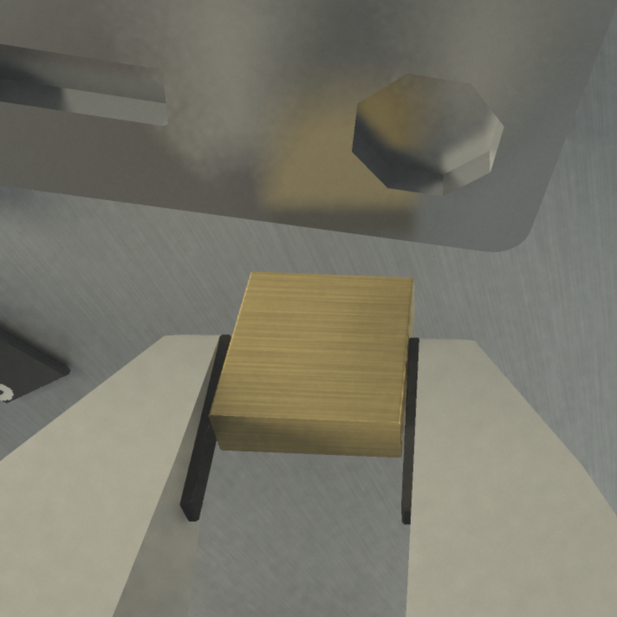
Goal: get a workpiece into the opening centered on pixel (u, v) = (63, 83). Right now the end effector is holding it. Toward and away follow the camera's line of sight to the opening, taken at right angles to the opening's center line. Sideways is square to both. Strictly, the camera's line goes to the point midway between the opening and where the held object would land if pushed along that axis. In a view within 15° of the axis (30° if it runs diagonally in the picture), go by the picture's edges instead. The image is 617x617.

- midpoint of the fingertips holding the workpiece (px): [321, 344]
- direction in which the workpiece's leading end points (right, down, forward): [0.04, -0.72, 0.69]
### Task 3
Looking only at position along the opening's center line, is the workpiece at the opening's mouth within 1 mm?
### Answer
no
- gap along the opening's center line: 7.3 mm
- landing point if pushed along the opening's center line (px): [339, 256]
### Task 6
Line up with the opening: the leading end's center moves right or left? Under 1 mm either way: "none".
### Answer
left
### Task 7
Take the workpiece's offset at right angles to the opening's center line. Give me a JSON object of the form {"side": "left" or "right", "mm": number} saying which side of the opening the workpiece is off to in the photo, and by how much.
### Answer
{"side": "right", "mm": 40.2}
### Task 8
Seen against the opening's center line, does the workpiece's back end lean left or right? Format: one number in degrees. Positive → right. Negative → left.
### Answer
-3
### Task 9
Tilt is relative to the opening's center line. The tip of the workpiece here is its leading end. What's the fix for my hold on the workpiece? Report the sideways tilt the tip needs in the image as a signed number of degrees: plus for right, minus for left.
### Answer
-3°
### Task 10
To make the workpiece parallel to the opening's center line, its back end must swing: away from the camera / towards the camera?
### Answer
away
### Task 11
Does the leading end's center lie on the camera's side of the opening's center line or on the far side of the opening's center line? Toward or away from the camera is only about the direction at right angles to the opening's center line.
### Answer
far side
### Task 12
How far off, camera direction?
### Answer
15.6 mm too far from the camera.
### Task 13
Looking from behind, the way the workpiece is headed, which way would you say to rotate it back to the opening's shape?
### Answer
Clockwise.
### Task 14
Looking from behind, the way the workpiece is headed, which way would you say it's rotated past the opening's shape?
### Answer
Counterclockwise.
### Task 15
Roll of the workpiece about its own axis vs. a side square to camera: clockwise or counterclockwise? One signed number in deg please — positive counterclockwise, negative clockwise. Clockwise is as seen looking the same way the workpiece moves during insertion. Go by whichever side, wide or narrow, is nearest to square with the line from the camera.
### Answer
12
